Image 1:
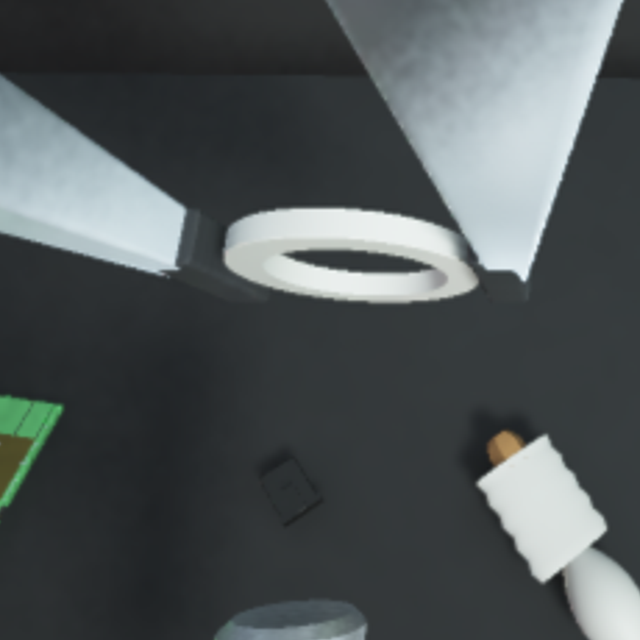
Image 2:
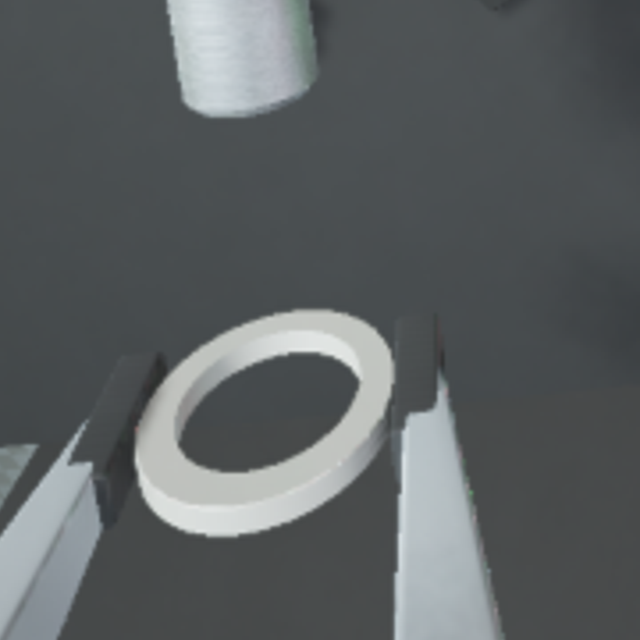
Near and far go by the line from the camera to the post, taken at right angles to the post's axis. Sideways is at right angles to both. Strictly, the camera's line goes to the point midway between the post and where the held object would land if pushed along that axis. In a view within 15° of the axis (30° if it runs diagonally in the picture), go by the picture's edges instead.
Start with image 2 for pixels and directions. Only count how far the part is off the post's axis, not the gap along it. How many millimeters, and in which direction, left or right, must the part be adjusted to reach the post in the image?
4.8 mm, right
